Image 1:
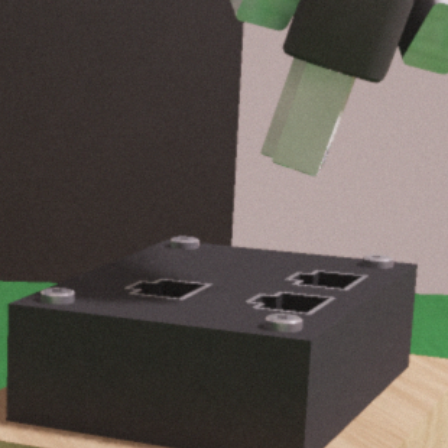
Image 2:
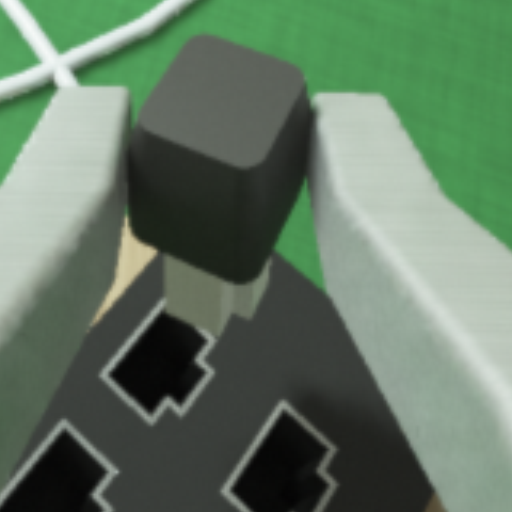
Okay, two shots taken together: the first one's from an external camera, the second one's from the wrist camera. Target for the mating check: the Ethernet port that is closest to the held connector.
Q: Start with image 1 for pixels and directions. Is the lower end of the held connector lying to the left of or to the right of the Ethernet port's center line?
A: left

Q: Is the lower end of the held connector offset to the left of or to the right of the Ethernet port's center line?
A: left

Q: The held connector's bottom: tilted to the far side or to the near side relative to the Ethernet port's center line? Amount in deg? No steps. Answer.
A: 4° to the far side

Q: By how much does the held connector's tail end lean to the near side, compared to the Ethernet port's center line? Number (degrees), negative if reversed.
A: +4

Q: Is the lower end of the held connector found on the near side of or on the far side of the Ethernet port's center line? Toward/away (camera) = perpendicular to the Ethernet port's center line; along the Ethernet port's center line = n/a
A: near side

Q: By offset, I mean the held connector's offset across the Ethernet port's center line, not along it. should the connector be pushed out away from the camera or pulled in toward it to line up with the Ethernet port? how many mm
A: pushed out away from the camera, 3 mm

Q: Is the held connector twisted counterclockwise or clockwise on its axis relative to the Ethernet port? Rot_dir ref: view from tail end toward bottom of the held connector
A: counterclockwise
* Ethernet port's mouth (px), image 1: (294, 302)
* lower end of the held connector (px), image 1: (298, 163)
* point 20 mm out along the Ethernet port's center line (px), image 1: (303, 169)
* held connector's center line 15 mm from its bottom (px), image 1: (334, 64)
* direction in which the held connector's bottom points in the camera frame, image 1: [-0.26, 0.90, 0.36]
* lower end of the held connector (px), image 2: (214, 282)
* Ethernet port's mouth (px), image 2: (159, 357)
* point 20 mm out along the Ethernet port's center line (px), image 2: (197, 303)
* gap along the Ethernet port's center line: 21 mm
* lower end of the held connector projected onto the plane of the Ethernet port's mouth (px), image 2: (172, 341)
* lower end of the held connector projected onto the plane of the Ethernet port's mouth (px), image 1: (289, 306)
